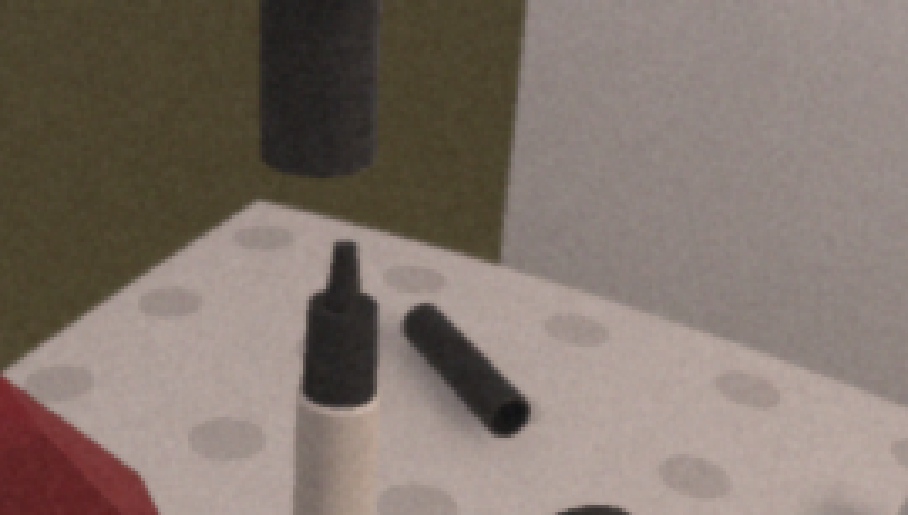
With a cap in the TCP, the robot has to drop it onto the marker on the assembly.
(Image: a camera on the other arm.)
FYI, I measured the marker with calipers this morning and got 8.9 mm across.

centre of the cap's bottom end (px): (317, 157)
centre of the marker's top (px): (345, 245)
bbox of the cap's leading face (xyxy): [259, 137, 375, 179]
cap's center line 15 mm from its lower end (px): (319, 27)
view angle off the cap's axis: 68°
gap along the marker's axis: 8.9 mm
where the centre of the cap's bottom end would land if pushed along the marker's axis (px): (315, 230)
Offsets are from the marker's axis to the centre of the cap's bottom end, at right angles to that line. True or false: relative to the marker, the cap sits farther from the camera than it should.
True
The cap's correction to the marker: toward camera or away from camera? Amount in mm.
Toward camera, 3.6 mm.
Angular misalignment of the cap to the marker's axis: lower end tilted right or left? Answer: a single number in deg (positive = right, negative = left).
1
